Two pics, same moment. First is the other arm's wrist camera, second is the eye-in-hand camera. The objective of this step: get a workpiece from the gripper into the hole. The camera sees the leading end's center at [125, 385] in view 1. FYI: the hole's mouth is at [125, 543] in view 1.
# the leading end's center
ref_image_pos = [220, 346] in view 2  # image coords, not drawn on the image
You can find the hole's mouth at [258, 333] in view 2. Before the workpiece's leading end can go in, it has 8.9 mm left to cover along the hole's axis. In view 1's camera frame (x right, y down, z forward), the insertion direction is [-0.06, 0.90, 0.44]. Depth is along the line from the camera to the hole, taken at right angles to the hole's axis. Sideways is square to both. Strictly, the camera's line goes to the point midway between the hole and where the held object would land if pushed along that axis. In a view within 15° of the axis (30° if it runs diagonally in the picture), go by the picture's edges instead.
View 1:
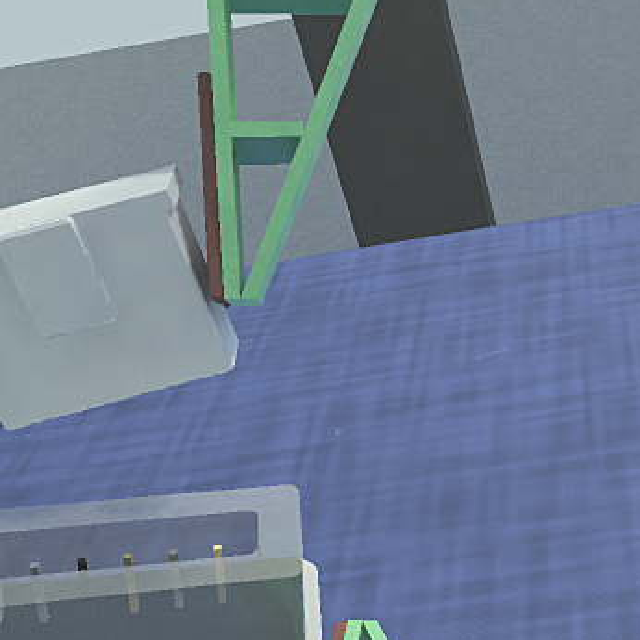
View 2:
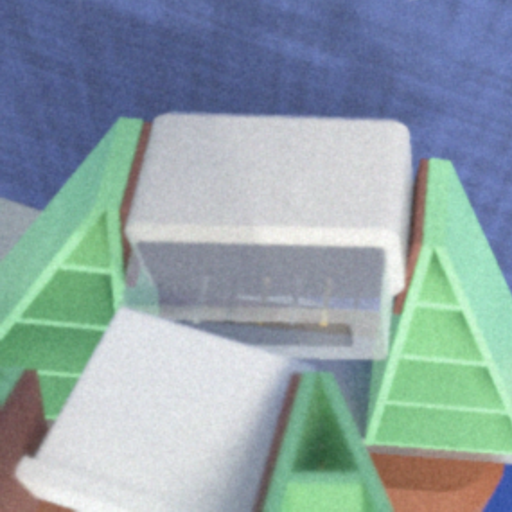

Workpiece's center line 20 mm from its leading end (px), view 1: [44, 215]
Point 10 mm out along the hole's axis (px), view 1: [113, 455]
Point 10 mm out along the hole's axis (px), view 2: [245, 406]
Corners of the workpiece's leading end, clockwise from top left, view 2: [119, 304], [316, 365], [319, 387], [129, 328]
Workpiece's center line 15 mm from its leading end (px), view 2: [160, 470]
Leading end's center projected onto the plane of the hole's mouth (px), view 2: [233, 278]
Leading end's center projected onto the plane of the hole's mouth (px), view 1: [134, 457]
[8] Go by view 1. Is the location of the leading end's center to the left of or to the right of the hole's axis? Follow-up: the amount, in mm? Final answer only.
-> Right, 2.0 mm
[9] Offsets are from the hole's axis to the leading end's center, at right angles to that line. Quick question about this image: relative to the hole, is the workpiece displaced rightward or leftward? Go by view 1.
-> It's displaced rightward.
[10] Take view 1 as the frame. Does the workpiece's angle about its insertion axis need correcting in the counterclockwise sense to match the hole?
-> Yes.
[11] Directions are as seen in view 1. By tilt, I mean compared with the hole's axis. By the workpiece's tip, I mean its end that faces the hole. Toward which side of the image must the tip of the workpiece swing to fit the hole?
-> Left
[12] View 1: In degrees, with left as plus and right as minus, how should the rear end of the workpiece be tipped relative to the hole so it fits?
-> -15°
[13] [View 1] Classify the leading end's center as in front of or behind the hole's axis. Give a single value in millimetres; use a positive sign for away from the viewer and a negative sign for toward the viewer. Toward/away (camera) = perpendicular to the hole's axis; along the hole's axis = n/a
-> +15.8
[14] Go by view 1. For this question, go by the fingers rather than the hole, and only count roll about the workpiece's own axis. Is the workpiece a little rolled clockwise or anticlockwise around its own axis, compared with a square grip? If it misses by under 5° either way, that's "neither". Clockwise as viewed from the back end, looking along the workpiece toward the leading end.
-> neither
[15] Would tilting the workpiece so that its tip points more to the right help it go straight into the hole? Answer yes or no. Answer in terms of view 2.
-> no
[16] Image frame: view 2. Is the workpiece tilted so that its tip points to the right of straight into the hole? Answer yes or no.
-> yes
